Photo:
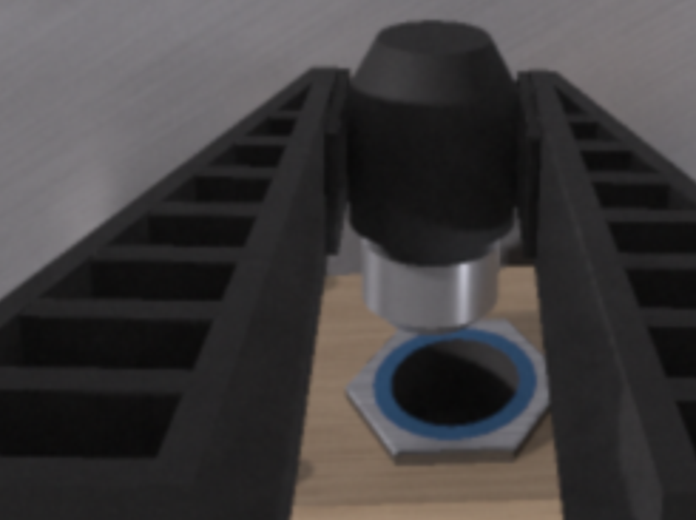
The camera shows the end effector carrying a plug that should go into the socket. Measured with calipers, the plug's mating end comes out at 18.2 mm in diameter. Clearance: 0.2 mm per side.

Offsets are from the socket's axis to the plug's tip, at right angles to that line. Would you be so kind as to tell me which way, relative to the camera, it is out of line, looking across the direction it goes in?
Toward the camera
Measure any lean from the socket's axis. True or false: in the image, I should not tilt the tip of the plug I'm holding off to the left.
True
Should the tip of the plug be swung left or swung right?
It should be swung right.
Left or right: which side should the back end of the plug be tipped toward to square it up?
Left
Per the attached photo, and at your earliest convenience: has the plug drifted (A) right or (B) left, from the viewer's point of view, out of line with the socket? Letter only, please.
B
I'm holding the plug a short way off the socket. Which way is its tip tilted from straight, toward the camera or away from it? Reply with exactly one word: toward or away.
toward
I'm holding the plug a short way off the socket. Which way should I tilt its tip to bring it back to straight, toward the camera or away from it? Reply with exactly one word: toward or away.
away
